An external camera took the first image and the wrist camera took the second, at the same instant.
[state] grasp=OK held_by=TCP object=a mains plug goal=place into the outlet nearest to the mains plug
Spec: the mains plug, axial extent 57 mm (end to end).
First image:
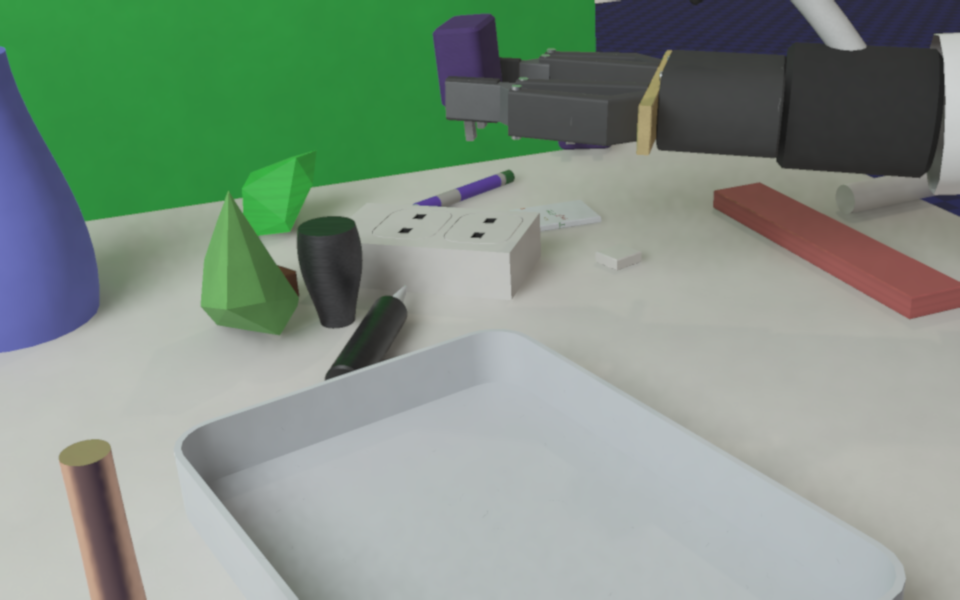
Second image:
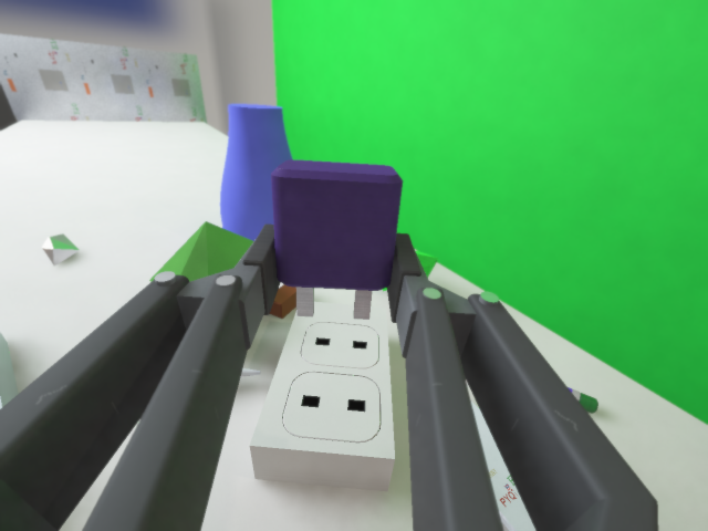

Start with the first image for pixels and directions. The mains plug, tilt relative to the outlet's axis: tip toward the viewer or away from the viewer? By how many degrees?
0.5 degrees toward

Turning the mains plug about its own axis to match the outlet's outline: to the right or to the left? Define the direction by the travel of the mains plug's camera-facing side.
Left

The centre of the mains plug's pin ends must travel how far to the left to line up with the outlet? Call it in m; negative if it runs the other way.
-0.001

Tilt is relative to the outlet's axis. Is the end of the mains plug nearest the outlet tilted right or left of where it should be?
right

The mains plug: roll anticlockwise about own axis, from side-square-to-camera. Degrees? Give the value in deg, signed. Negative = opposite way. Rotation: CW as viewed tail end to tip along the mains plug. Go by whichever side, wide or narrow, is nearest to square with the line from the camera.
-16.6
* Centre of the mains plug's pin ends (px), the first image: x=477, y=133
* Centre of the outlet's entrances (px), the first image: x=483, y=227
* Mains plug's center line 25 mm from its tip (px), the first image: x=471, y=85
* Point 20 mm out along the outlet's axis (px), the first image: x=481, y=192
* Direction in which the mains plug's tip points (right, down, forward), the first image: [0.11, 0.91, 0.40]
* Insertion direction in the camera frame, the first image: [0.05, 0.91, 0.41]
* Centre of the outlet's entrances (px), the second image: x=333, y=403
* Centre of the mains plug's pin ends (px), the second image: x=333, y=315
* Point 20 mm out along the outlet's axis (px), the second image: x=335, y=374
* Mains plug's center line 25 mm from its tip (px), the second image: x=335, y=258
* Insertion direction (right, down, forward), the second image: [-0.07, 0.87, 0.49]
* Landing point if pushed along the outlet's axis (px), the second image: x=329, y=402
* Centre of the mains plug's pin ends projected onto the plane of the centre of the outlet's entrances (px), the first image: x=482, y=228
